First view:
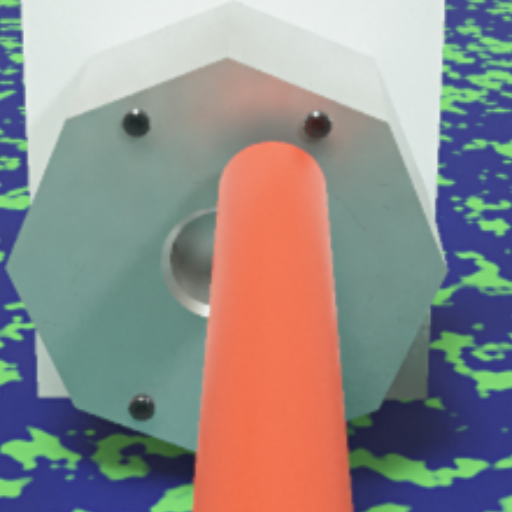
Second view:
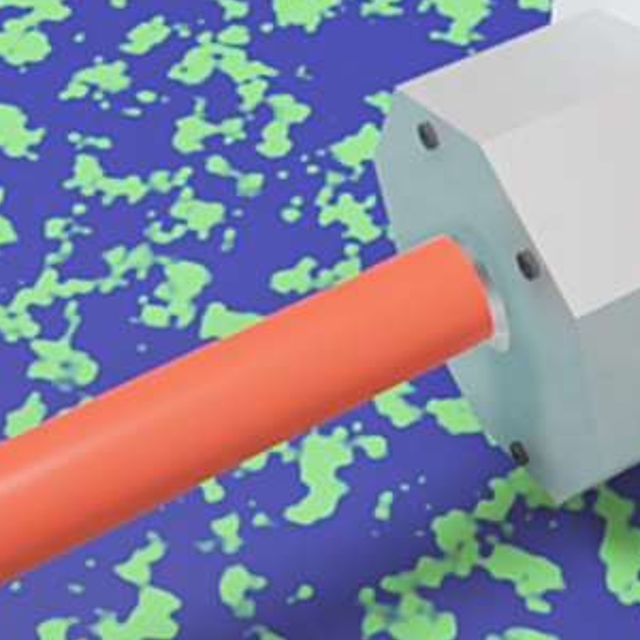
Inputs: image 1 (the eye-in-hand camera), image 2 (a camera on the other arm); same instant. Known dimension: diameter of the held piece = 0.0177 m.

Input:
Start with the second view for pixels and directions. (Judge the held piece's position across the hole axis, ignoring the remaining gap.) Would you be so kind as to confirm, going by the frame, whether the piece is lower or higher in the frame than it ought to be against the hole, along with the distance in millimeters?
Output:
Higher, 1.7 mm
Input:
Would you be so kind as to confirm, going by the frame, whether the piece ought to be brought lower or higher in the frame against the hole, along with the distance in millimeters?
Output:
Lower, 1.7 mm
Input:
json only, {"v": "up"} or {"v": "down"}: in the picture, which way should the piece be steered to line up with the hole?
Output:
{"v": "down"}
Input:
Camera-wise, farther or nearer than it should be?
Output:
Nearer
